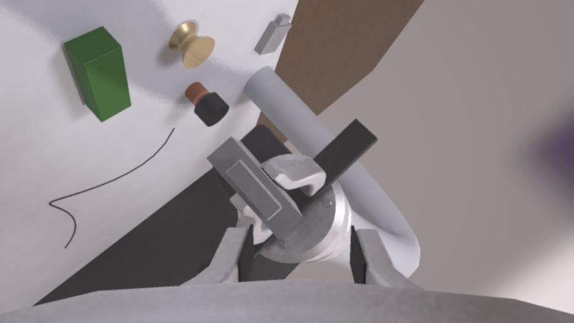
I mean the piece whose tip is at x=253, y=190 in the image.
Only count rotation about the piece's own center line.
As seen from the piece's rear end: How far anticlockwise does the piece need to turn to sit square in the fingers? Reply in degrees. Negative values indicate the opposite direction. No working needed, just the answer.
-2.0
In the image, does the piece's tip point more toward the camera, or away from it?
toward
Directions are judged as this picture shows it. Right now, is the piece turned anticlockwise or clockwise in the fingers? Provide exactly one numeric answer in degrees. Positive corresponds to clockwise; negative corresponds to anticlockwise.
2.0
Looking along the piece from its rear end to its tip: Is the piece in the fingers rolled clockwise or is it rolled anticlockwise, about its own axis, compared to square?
anticlockwise
